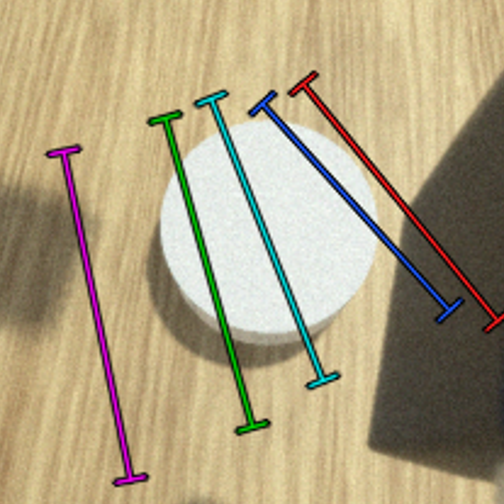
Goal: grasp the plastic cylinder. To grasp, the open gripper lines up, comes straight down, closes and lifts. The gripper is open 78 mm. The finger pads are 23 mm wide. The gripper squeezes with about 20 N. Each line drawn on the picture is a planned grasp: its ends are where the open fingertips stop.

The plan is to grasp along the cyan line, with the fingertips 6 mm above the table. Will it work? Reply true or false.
true
